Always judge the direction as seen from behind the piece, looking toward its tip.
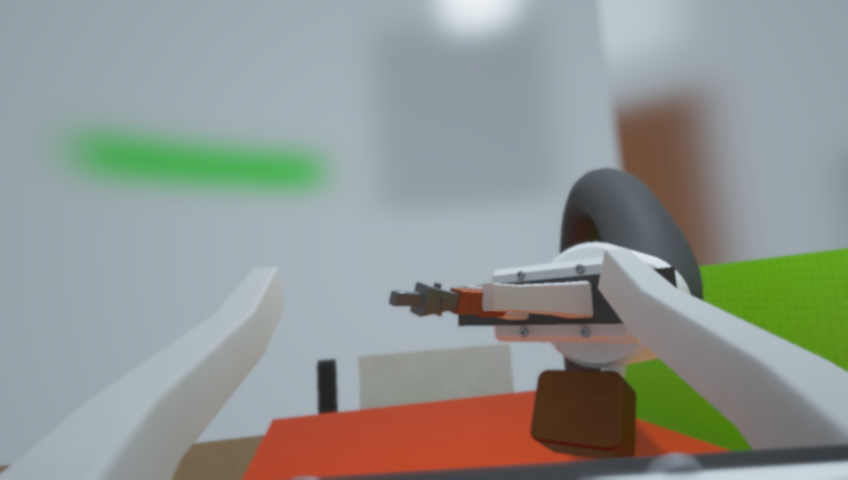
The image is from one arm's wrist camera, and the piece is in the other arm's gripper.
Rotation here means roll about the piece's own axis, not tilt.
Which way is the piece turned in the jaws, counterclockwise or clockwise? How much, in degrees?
20° counterclockwise

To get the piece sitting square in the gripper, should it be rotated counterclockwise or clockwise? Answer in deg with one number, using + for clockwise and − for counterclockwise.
20
